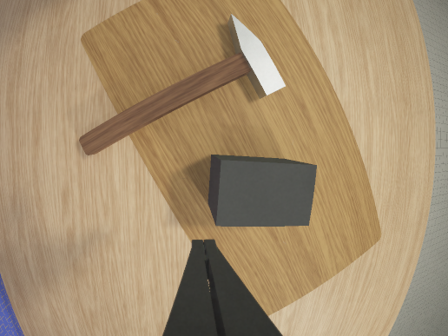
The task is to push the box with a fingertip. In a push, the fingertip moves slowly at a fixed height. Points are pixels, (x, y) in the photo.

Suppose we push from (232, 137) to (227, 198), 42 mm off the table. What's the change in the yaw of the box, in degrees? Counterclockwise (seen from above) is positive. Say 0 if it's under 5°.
41
